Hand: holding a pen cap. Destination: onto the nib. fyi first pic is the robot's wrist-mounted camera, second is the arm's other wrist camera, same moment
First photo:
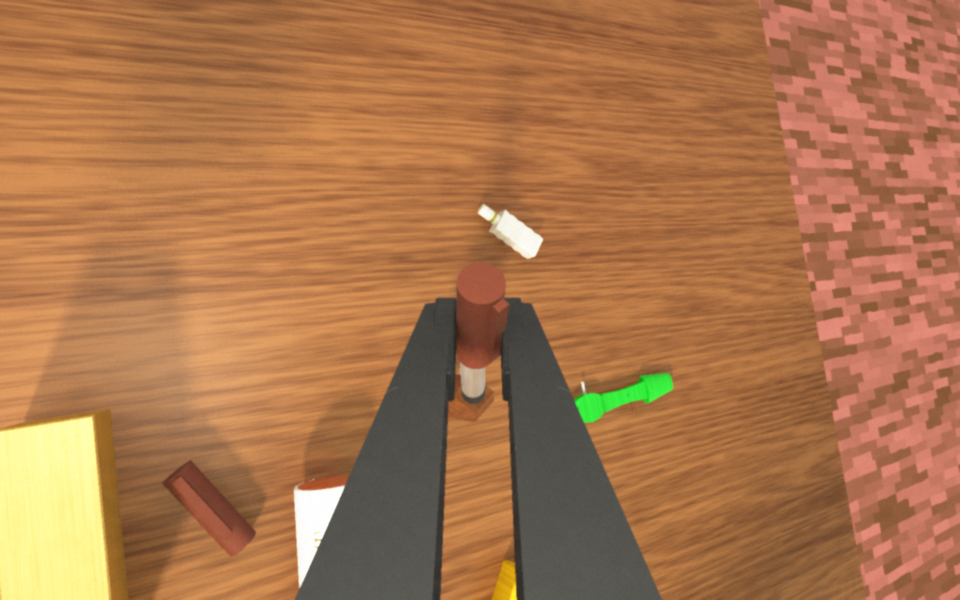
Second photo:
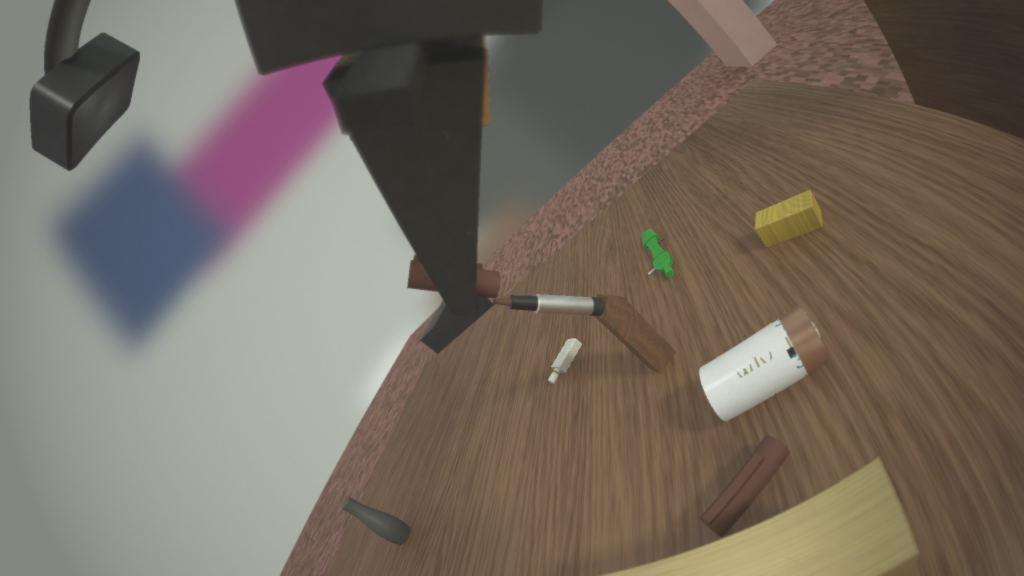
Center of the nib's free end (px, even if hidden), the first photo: (471, 321)
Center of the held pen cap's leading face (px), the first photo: (475, 351)
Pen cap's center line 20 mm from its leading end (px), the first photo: (478, 319)
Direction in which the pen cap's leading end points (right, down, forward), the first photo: [-0.04, 0.52, 0.86]
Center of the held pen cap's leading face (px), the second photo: (496, 285)
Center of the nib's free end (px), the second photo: (493, 301)
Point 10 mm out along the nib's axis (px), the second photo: (471, 300)
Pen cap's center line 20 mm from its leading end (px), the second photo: (451, 279)
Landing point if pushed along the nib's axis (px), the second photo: (498, 285)
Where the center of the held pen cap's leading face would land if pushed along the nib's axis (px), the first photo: (475, 352)
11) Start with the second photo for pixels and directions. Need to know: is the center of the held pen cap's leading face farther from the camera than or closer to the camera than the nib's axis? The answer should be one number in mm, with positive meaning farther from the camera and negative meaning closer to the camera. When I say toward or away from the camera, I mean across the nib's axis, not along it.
-8.2
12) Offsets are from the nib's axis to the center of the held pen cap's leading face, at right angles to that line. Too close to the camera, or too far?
Too close.
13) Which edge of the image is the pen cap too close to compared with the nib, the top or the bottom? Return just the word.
top
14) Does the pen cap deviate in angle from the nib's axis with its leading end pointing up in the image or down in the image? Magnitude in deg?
3° down
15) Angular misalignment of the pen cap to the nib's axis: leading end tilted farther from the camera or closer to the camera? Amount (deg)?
1° farther
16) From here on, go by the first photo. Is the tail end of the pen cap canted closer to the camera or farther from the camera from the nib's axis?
Closer
